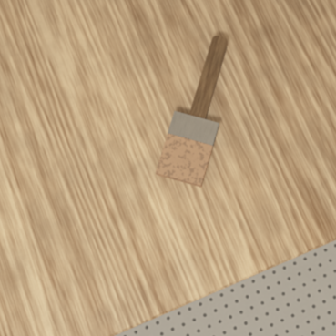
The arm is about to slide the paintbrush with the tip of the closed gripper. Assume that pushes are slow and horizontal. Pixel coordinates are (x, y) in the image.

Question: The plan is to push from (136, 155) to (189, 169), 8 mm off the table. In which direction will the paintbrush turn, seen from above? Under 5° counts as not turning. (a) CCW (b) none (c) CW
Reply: a
